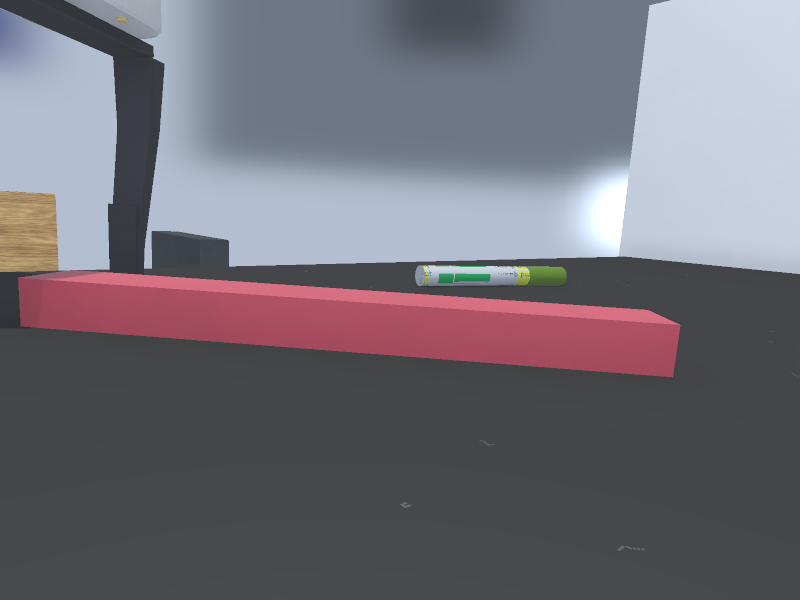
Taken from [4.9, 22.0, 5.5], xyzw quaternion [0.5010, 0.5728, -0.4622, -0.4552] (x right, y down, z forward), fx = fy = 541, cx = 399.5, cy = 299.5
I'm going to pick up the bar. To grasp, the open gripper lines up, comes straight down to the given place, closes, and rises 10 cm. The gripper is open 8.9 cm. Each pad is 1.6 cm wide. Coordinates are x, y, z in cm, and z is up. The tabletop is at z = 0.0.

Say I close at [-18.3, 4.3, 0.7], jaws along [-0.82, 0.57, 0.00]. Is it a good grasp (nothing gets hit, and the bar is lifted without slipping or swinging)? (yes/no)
no
